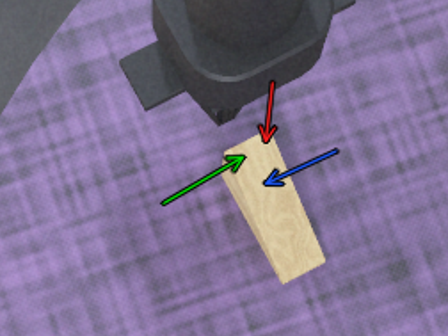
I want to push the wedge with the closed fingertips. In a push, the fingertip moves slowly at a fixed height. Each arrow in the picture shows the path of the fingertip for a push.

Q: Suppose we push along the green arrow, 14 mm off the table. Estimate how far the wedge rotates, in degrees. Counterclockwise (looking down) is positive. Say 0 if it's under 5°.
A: -31
